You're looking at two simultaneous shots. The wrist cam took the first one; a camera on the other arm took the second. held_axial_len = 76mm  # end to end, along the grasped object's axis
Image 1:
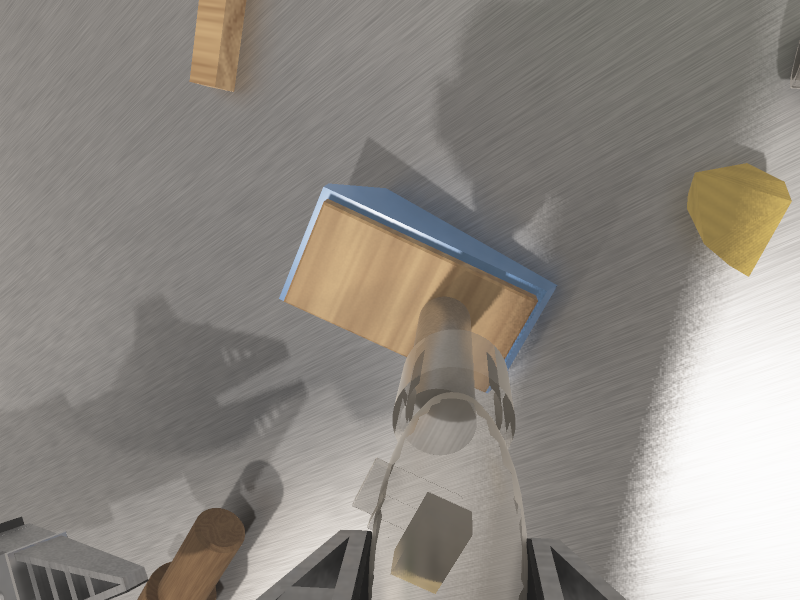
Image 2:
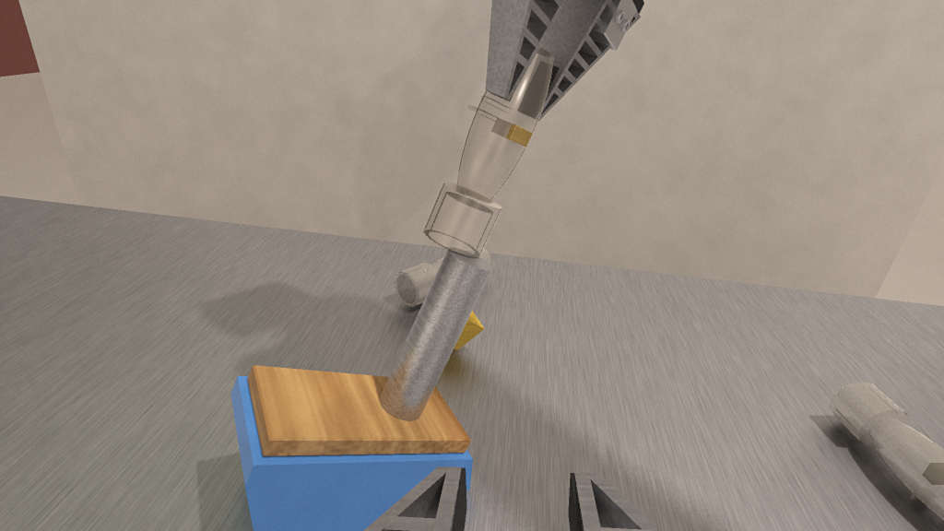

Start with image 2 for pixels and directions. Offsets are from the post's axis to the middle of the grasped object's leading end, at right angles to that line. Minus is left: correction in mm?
9 mm
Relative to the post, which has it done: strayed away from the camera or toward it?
away
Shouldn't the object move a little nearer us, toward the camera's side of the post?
Yes
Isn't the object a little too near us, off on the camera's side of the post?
No
